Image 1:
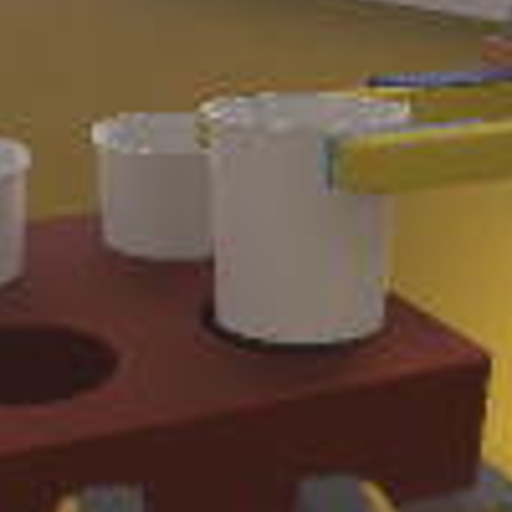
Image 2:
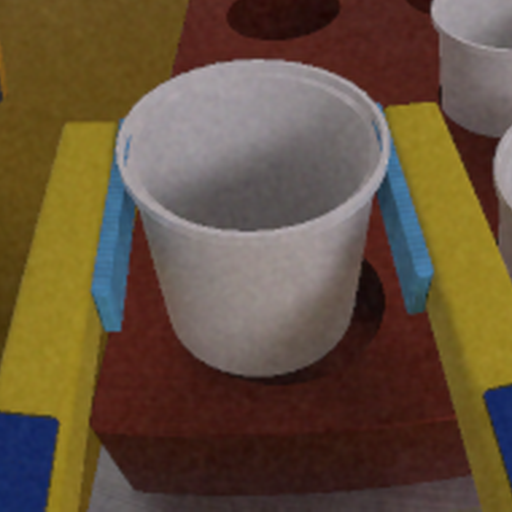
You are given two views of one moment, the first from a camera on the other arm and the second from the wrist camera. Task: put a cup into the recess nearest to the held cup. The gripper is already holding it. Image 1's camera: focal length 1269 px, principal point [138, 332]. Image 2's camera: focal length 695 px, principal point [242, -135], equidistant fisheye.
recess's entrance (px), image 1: [287, 317]
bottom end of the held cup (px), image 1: [299, 316]
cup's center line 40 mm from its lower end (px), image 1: [304, 126]
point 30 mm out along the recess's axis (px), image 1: [294, 181]
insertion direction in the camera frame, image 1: [0.00, 0.92, 0.40]
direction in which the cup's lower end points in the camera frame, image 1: [0.01, 0.95, 0.31]
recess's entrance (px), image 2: [284, 303]
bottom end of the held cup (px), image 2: [260, 300]
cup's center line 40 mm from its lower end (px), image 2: [253, 152]
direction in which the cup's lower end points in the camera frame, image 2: [0.04, 0.95, 0.32]
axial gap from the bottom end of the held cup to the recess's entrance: 2 mm
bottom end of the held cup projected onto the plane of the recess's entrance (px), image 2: [261, 306]
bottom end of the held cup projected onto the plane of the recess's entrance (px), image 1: [298, 324]
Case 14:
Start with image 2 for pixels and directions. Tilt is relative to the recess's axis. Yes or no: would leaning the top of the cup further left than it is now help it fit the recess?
yes
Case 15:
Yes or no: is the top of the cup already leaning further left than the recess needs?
no
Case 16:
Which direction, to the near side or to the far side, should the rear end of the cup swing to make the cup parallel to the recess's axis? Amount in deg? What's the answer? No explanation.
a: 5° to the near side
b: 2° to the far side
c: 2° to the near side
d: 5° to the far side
b
